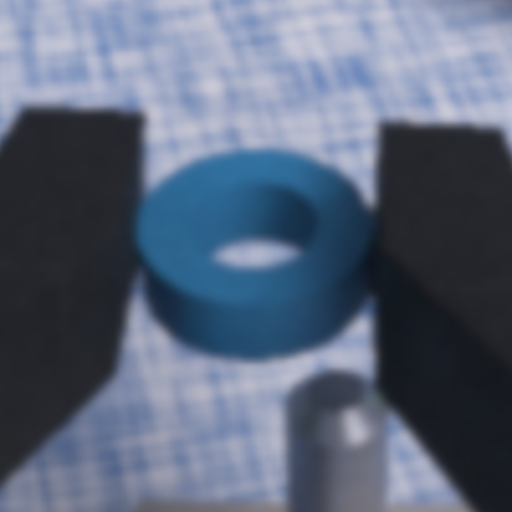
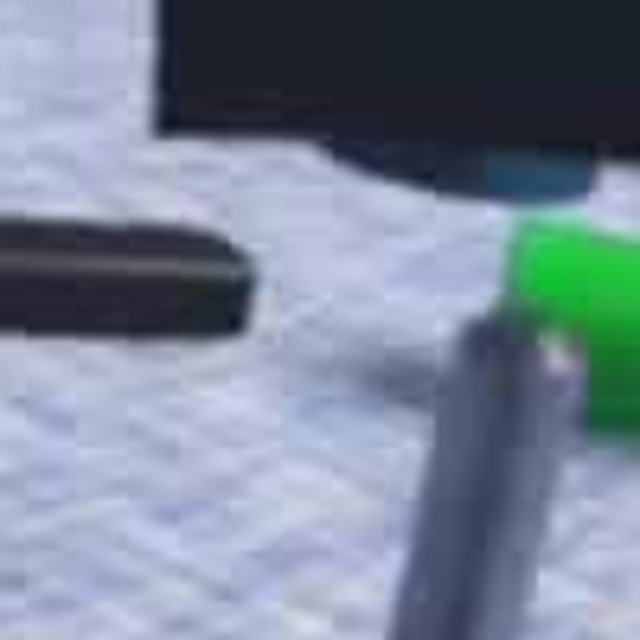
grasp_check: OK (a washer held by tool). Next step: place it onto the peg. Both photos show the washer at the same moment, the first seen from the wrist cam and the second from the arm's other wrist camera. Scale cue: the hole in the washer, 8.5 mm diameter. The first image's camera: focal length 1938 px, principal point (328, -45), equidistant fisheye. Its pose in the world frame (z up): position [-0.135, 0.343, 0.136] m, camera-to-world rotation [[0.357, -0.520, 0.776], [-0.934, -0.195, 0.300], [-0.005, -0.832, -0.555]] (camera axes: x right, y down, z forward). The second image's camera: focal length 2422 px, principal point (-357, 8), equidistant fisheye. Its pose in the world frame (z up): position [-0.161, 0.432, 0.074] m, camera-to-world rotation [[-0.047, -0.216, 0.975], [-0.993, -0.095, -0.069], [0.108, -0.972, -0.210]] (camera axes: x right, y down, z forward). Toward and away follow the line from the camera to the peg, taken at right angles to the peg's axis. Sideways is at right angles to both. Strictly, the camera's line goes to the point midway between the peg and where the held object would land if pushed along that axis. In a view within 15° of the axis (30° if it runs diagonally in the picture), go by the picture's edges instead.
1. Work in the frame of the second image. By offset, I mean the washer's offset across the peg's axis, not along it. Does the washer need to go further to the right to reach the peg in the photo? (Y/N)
Y
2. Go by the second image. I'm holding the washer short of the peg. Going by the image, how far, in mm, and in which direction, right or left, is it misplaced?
6 mm, left
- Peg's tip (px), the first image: (336, 390)
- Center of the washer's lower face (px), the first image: (256, 284)
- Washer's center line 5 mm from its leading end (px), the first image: (254, 229)
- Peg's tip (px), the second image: (527, 316)
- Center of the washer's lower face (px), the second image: (451, 164)
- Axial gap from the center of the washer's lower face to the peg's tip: 8 mm
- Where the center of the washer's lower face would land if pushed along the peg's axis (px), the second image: (423, 307)
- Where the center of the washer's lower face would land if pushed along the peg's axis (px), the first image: (260, 363)
